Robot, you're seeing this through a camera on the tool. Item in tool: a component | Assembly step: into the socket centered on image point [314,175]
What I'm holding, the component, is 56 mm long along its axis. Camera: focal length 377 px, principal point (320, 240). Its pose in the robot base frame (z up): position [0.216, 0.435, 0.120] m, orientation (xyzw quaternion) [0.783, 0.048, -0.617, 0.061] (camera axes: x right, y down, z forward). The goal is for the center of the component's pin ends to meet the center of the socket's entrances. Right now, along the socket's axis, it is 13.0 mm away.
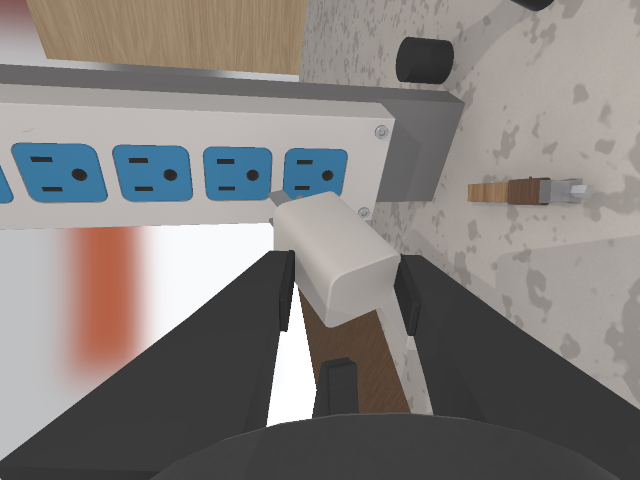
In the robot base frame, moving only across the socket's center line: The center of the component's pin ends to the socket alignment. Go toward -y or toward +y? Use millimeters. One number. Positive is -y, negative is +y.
-5.0
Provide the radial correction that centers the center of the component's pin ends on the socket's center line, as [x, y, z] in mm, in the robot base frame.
[2.8, 5.0, -14.2]
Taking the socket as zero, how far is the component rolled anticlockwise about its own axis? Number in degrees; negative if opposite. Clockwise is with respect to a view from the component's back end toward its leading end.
3.1
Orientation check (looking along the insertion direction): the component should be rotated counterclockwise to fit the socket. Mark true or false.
False
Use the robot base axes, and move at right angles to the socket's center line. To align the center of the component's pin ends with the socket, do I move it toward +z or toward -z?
-z
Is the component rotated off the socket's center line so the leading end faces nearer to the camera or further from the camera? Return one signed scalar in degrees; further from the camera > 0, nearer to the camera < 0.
-7.3
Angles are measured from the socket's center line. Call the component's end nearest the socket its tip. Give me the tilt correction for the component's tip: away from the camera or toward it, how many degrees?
Away from the camera, 7.3°
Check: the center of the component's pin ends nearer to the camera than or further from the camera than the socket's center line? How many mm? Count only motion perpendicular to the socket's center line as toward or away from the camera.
0.4 mm further
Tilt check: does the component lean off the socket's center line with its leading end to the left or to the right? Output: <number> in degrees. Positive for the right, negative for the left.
-17.1
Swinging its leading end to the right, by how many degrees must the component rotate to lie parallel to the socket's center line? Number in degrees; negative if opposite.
17.1
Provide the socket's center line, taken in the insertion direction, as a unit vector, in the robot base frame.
[-0.87, 0.49, 0.00]
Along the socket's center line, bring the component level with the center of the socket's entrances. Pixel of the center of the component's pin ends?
(282, 186)
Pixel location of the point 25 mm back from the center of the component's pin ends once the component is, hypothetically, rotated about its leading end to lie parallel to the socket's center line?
(295, 239)
